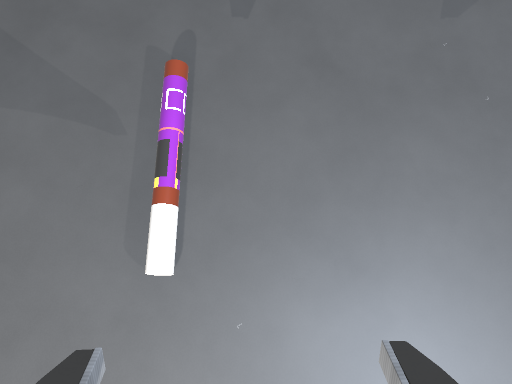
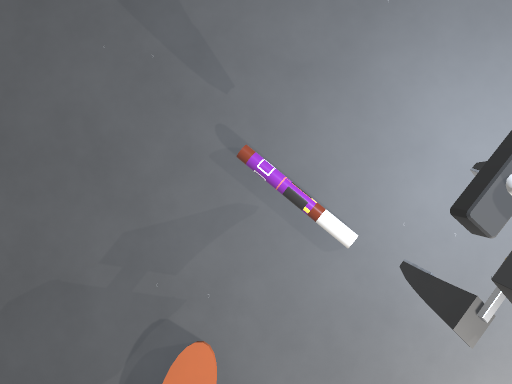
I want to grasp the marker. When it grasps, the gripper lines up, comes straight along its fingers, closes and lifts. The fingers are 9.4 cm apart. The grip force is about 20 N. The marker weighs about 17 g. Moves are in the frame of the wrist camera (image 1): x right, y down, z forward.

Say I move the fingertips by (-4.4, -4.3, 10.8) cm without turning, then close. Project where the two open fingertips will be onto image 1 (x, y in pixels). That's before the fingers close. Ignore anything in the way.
(96, 214) and (253, 212)

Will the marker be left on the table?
No.

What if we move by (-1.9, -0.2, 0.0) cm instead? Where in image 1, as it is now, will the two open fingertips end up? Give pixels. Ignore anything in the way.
(47, 352) and (324, 344)

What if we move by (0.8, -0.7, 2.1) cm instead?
(145, 318) and (384, 312)
